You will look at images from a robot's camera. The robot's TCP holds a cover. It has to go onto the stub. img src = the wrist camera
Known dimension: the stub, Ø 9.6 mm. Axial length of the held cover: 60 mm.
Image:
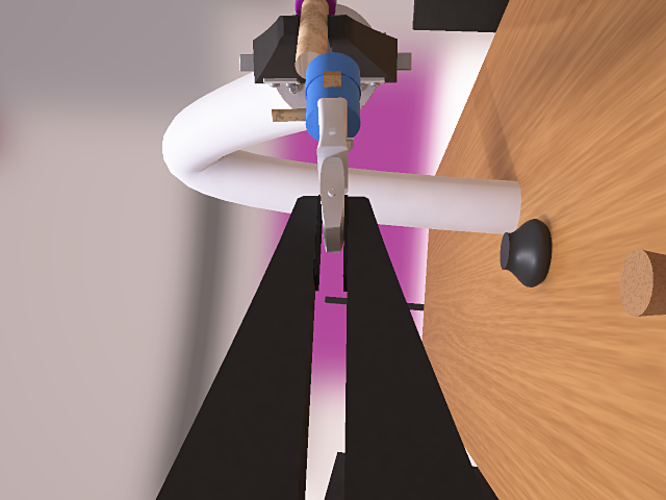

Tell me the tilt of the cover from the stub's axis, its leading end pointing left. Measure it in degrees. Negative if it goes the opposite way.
+1.4
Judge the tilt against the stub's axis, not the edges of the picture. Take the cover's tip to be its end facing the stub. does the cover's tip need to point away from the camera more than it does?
yes
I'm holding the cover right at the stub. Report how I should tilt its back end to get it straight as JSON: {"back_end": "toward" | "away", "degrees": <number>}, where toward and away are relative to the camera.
{"back_end": "toward", "degrees": 7.2}
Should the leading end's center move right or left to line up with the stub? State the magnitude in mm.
left, 7.0 mm
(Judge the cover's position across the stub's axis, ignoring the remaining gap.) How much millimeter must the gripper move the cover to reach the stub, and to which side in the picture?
7.0 mm to the left
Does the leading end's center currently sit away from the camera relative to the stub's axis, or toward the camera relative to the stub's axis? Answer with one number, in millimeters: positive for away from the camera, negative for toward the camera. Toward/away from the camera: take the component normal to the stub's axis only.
+0.3
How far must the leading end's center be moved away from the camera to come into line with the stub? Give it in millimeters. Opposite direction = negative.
-0.3
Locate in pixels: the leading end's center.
(333, 74)
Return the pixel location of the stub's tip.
(310, 66)
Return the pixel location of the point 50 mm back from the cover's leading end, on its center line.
(333, 206)
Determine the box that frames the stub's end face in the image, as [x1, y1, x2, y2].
[295, 51, 326, 80]
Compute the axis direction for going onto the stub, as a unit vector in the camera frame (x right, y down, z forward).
[0.02, -0.77, 0.64]
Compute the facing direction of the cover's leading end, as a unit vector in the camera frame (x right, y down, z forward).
[0.00, -0.84, 0.54]
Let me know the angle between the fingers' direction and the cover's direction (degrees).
4.9°
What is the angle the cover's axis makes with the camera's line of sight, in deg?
39.1°
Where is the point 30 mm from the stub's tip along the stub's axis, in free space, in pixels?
(305, 126)
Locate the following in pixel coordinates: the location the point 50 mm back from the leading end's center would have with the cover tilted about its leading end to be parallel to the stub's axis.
(329, 188)
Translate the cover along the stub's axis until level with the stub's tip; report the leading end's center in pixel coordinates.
(333, 68)
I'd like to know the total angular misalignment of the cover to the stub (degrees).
7.3°
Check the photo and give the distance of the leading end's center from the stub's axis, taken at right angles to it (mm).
7.0 mm
